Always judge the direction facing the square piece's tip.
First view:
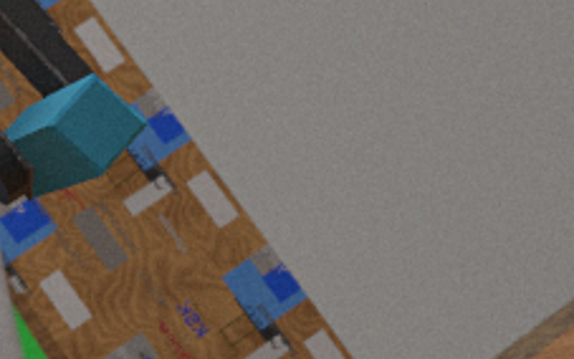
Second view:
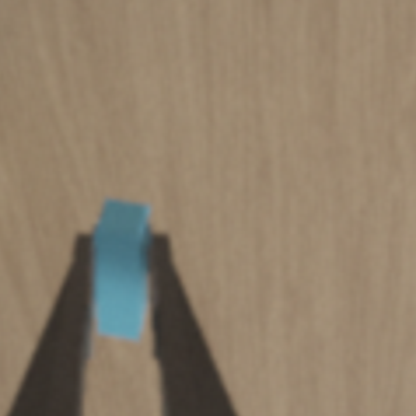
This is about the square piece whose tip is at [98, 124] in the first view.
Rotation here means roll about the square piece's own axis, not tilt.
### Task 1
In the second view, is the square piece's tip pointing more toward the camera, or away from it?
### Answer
Away

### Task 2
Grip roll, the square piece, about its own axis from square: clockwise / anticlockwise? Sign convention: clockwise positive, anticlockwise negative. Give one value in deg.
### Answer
-12
